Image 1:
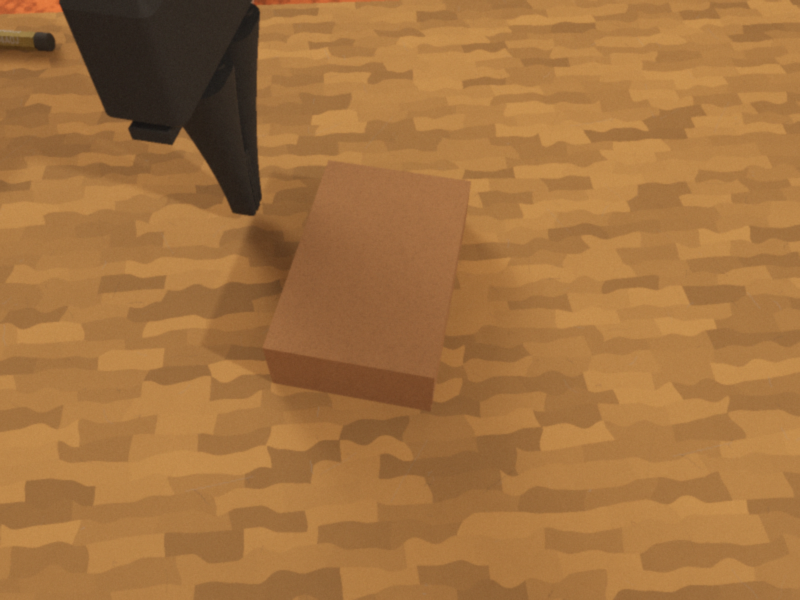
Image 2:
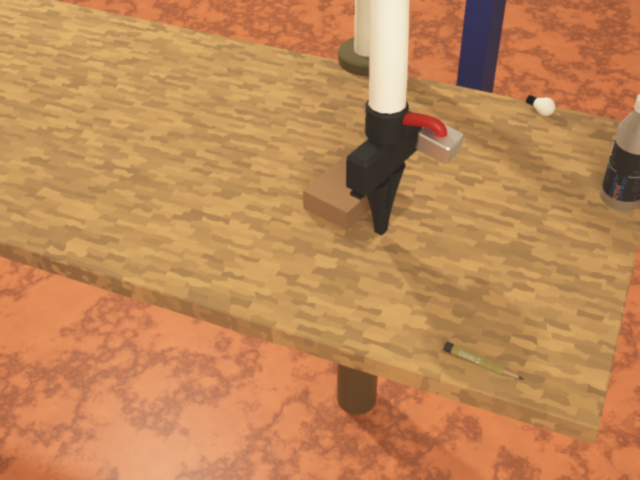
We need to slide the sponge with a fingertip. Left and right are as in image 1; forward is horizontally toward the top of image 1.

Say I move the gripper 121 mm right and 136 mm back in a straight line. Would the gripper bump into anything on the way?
Yes
